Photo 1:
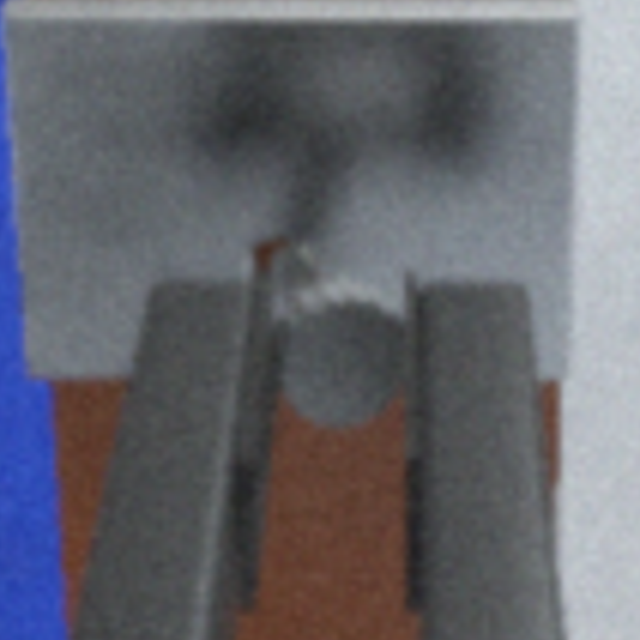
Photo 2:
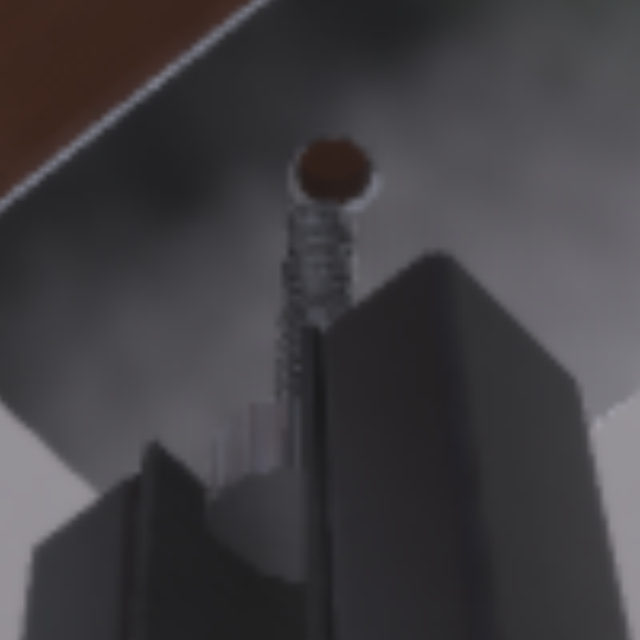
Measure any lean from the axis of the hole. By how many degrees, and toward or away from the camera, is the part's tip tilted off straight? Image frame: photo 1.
12 degrees, away from the camera.
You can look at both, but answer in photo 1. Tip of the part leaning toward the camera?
No
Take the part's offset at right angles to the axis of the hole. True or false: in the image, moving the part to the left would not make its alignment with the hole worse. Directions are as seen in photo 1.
True
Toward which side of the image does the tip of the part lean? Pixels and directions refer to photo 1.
Left
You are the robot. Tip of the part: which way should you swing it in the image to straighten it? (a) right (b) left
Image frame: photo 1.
a
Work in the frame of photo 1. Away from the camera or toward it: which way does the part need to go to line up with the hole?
away
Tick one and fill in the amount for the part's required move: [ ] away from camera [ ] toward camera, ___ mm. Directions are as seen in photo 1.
Away from camera, 1.4 mm
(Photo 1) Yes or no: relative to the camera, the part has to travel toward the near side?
No
